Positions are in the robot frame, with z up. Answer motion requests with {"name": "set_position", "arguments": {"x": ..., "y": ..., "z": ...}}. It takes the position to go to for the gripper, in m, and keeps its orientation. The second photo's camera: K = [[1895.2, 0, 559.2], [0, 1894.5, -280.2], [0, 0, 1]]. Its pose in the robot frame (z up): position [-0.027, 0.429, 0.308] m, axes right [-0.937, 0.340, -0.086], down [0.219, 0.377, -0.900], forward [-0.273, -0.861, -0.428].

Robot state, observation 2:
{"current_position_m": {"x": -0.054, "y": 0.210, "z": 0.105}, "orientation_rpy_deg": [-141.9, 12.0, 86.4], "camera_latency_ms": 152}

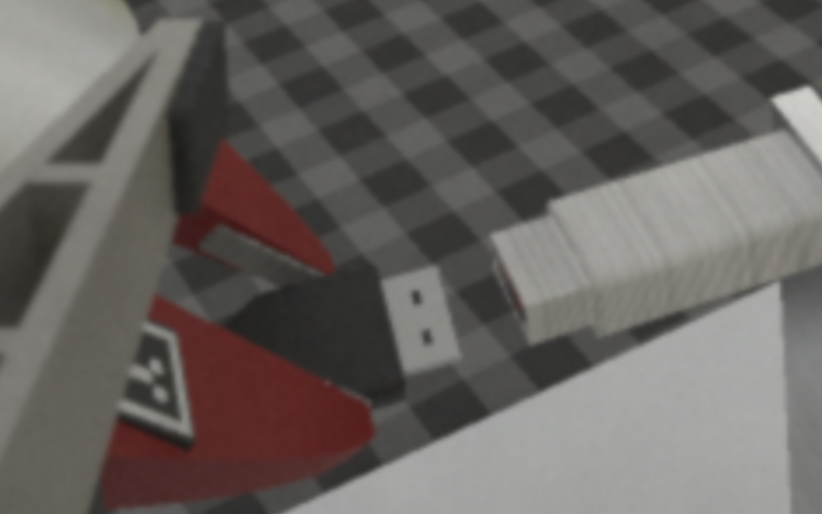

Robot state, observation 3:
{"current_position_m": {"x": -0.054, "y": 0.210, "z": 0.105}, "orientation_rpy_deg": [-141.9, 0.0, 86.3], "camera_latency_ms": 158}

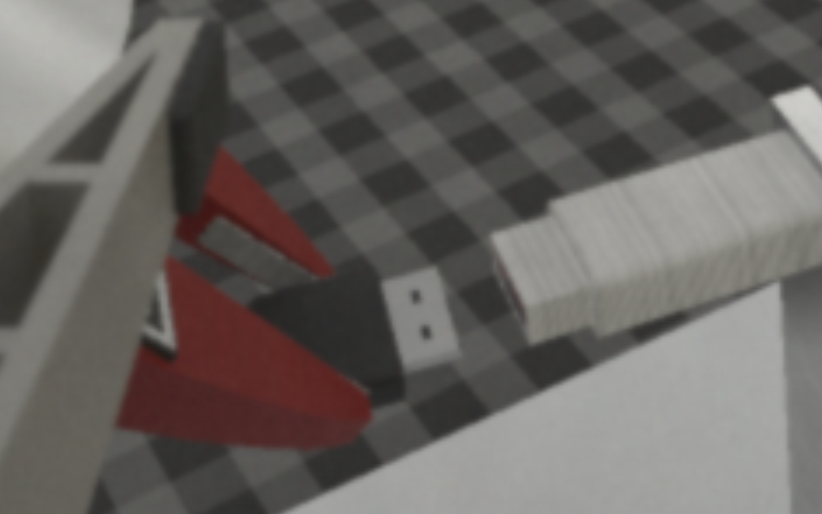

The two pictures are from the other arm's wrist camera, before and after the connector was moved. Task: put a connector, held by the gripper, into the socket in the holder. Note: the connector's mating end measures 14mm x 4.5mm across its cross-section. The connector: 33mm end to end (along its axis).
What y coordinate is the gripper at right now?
0.210 m
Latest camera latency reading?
158 ms
